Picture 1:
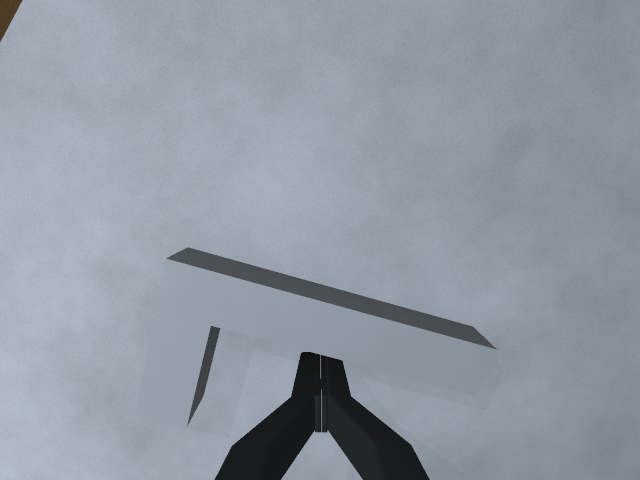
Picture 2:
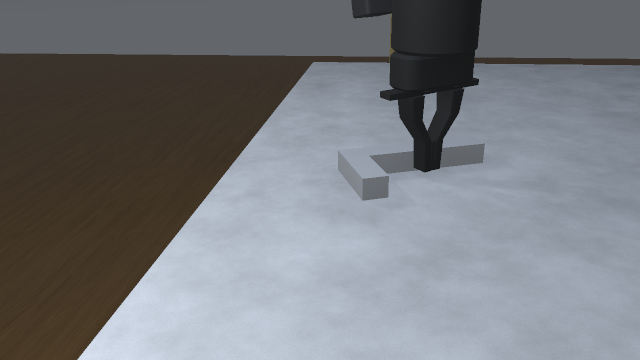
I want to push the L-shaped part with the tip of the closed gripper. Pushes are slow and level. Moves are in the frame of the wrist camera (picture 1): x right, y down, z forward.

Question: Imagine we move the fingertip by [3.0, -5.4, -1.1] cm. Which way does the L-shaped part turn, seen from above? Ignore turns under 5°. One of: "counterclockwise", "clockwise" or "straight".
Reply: counterclockwise

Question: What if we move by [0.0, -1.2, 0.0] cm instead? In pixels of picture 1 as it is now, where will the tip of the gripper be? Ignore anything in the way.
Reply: [320, 343]

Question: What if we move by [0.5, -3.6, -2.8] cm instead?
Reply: [333, 305]

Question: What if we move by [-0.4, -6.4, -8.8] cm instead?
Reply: [299, 229]
